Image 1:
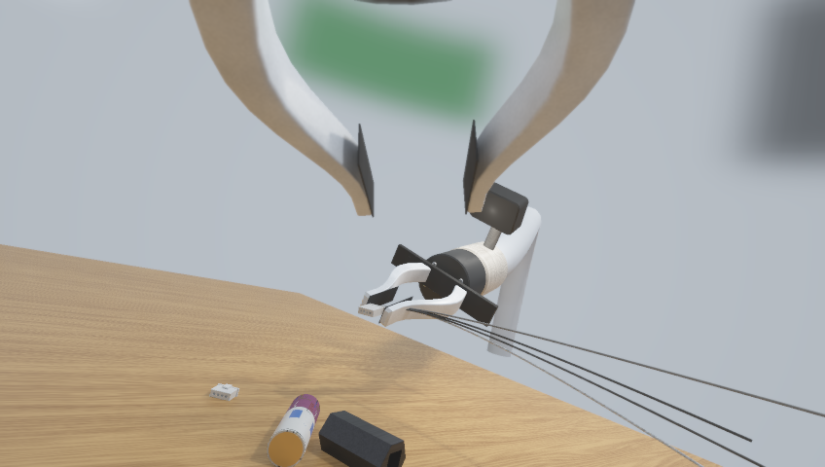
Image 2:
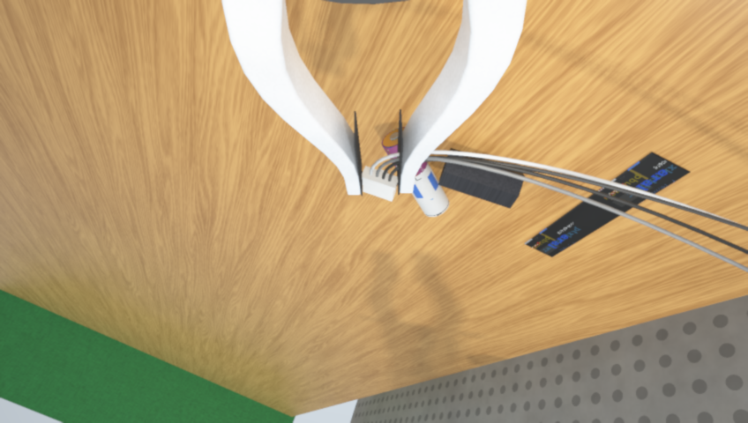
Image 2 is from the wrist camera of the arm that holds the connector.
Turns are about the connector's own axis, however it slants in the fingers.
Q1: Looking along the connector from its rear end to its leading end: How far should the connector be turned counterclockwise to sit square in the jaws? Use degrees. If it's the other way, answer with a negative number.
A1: +22.0
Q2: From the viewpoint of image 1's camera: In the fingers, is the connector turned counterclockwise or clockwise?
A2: Counterclockwise
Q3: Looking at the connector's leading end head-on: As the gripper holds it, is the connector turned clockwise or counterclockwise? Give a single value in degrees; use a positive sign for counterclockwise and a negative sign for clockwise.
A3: +22.0
